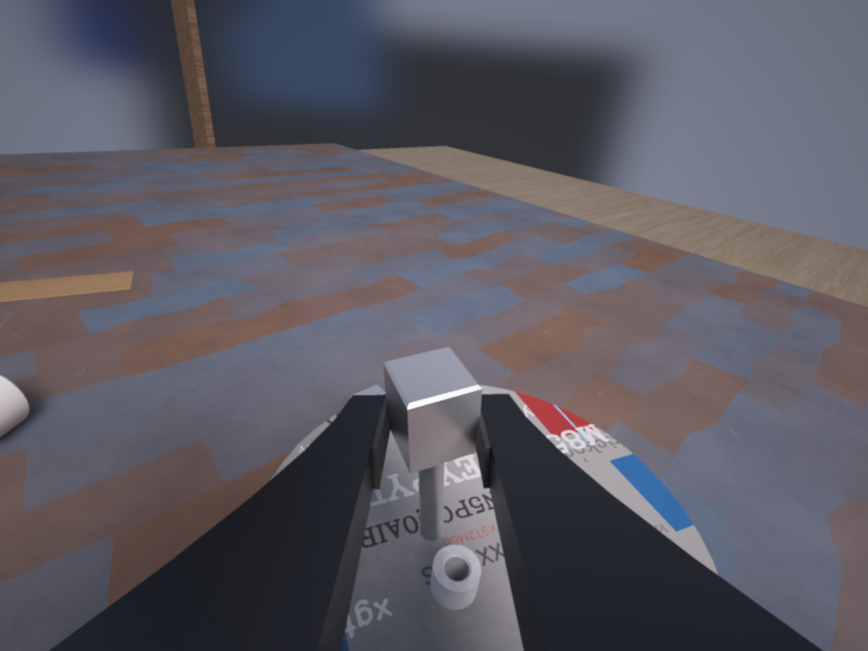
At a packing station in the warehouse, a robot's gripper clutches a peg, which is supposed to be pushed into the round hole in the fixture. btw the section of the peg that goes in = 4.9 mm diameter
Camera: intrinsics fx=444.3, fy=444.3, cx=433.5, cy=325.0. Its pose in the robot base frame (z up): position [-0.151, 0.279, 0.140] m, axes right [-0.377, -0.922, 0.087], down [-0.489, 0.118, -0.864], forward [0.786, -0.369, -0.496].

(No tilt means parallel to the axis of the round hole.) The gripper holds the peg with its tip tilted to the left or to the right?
The tip is tilted to the right.
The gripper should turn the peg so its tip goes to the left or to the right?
So the tip goes to the left.
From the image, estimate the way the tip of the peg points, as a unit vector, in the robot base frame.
[0.00, -0.09, -1.00]
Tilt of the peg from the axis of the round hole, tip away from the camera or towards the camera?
away
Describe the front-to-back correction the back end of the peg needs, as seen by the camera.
Leaning away from the camera
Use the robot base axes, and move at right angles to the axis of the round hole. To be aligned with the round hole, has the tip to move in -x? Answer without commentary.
yes
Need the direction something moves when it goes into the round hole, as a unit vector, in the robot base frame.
[0.00, 0.00, -1.00]
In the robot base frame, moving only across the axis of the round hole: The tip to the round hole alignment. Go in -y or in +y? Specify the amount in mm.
-y, 6 mm
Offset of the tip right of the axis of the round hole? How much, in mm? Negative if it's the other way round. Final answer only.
-7
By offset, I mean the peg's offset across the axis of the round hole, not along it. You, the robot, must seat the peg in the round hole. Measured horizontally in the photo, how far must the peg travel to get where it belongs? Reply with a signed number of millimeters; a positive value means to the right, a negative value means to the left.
+7 mm
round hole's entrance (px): (457, 567)
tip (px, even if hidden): (431, 531)
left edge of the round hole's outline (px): (444, 564)
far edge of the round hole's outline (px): (458, 555)
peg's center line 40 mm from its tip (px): (430, 381)
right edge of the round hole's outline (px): (469, 569)
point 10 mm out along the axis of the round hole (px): (462, 538)
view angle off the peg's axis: 33.3 degrees
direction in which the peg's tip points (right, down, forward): [0.00, 0.85, 0.53]
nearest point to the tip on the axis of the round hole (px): (463, 535)
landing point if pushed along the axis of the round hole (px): (427, 563)
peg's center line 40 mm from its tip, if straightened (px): (452, 377)
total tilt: 5.4 degrees
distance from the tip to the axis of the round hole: 7 mm
